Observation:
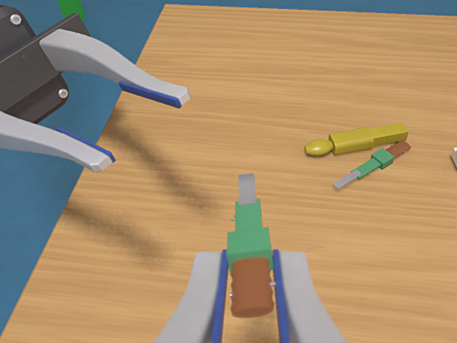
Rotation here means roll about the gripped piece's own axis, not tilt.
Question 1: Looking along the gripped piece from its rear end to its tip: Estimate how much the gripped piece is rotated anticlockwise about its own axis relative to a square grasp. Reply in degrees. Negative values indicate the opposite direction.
8
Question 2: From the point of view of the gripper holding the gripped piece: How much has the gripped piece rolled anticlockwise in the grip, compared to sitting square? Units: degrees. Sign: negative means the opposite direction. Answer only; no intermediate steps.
8
